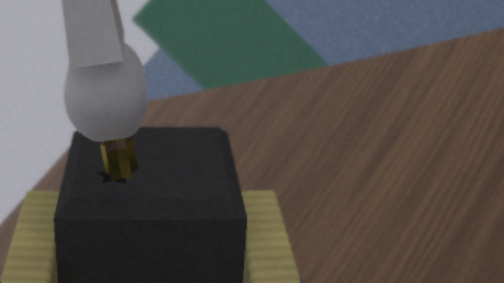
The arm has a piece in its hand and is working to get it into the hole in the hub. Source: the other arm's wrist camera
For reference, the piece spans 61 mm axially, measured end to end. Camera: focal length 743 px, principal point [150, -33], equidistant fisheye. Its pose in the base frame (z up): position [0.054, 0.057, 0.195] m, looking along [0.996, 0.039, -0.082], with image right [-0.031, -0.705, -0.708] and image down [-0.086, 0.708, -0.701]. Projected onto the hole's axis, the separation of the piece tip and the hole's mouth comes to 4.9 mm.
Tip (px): [122, 173]
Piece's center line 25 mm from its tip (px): [93, 21]
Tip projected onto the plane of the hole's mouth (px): [122, 200]
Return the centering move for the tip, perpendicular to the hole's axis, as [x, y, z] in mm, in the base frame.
[8.4, 0.2, 1.7]
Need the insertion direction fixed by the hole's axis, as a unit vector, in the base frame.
[0.12, 0.70, -0.70]
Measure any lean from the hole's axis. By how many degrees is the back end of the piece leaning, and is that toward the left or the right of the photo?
9°, toward the left.
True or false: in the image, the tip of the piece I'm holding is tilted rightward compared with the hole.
True
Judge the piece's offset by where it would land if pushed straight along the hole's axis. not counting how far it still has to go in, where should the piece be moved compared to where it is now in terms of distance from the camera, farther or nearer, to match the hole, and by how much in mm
farther, 8.5 mm
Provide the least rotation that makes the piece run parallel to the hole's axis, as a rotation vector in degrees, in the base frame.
[9, -1, 1]
